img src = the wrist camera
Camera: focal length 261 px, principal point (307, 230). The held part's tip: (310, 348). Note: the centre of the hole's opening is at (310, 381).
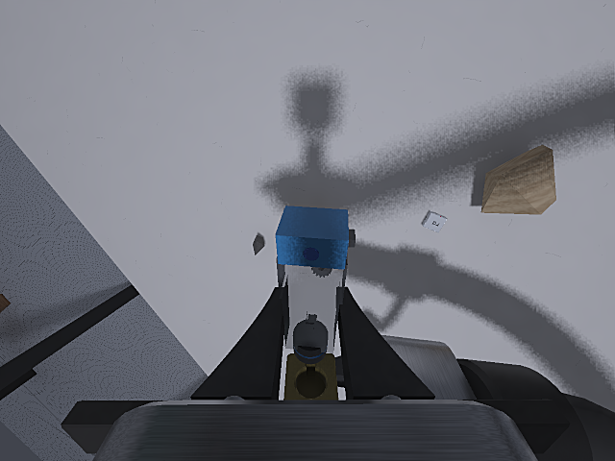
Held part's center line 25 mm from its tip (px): (311, 312)
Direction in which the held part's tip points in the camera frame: [-0.01, 0.82, 0.58]
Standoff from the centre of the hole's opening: 30 mm
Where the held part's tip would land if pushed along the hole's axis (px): (310, 386)
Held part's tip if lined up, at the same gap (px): (310, 343)
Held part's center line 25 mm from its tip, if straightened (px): (309, 308)
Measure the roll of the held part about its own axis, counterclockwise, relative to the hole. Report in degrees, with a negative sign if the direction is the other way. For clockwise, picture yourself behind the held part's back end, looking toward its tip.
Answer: -6
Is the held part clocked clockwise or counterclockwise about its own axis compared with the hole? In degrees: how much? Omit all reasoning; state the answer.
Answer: 6° clockwise
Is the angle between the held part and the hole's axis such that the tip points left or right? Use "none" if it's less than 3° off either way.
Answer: none
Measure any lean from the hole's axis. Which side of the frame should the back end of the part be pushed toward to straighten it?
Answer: Left
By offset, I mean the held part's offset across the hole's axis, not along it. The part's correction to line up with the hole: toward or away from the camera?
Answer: Away
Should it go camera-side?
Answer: No.
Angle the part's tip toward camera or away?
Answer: toward
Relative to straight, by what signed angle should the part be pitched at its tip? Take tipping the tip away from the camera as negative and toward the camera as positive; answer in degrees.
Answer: +4°
